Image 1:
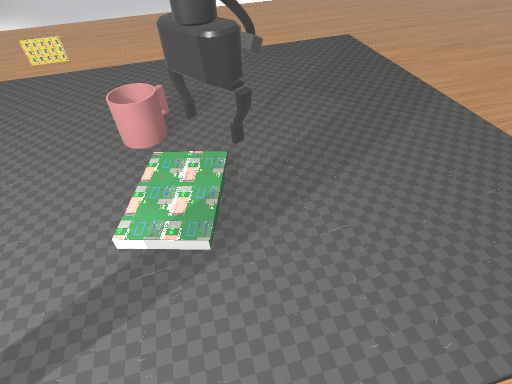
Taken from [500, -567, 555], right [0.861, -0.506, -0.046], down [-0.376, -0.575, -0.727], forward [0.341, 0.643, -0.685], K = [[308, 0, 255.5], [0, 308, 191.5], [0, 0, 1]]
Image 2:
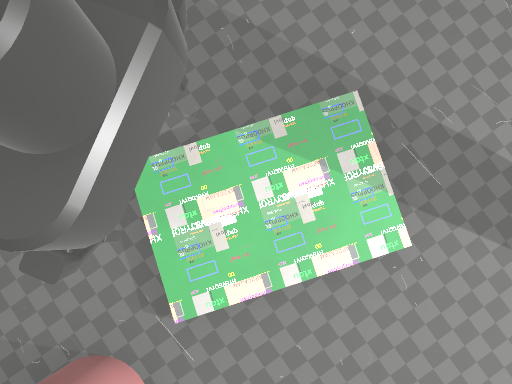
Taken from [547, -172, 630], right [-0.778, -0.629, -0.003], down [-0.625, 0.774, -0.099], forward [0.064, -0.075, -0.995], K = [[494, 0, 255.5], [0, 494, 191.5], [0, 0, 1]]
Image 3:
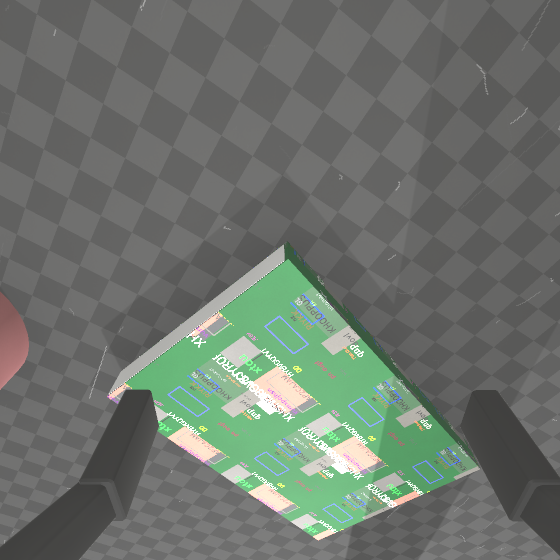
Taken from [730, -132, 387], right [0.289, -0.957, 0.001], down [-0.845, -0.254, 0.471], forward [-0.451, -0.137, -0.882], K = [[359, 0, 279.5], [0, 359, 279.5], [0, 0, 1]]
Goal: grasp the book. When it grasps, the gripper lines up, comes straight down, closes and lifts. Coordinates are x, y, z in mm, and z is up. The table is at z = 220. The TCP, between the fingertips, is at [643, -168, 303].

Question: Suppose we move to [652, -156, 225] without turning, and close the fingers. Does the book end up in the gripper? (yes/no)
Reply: no
